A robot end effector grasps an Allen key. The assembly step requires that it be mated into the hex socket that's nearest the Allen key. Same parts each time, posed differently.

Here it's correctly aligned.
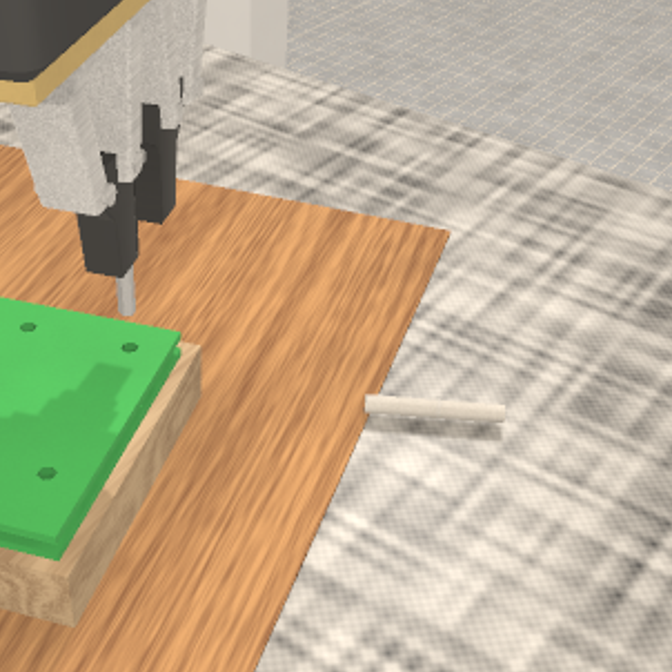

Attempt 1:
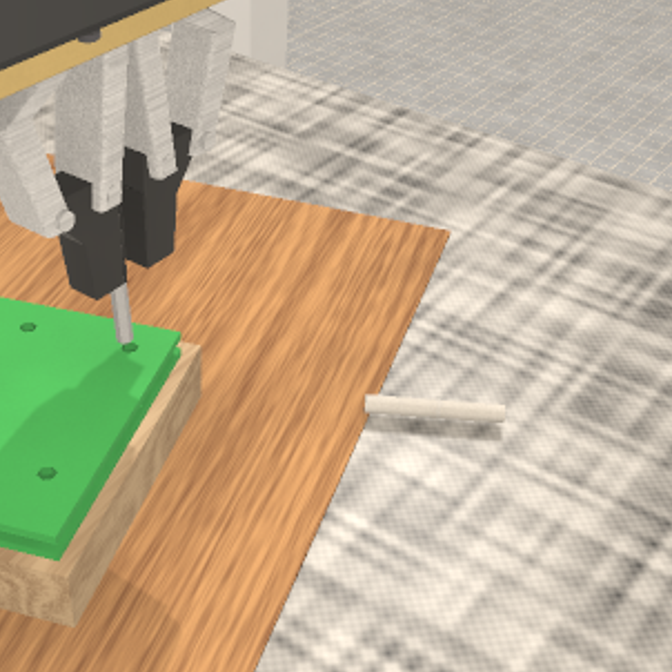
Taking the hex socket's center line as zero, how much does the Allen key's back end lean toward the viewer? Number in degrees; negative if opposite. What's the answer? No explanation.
-11.0
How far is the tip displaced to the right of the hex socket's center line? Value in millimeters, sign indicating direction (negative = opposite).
-1.0
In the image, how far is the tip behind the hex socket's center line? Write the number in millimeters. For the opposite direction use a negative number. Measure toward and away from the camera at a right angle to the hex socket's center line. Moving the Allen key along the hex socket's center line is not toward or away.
-0.2
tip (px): (125, 340)
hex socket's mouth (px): (129, 347)
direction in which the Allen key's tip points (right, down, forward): [0.06, 0.85, 0.53]
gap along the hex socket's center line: 2.3 mm

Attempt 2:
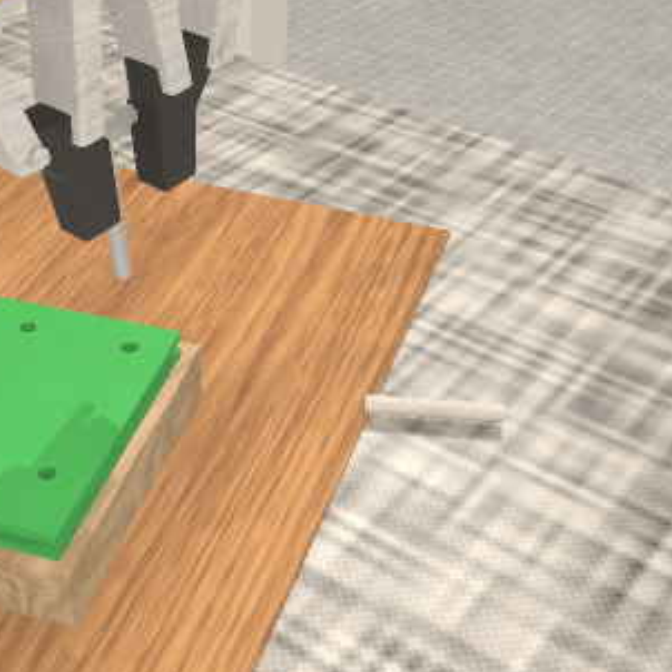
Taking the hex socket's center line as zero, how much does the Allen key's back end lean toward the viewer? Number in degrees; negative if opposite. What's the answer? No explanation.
+3.5
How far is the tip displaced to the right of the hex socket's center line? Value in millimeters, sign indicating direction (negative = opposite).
-0.3
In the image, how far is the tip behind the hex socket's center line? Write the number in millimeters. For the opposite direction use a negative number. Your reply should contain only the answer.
-1.0
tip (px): (123, 275)
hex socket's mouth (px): (129, 347)
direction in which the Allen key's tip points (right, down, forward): [0.06, 0.69, 0.72]
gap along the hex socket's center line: 22.3 mm

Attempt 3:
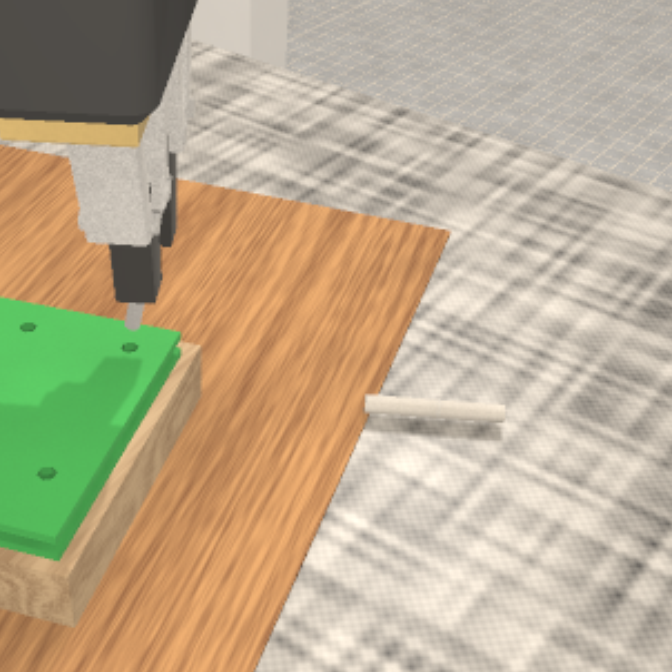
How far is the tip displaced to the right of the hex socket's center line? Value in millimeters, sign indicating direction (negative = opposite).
+1.0
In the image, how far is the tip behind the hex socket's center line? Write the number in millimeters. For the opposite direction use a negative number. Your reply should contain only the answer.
+0.7
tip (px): (132, 325)
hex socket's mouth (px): (129, 347)
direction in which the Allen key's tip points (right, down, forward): [-0.21, 0.63, 0.74]
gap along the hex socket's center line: 6.2 mm
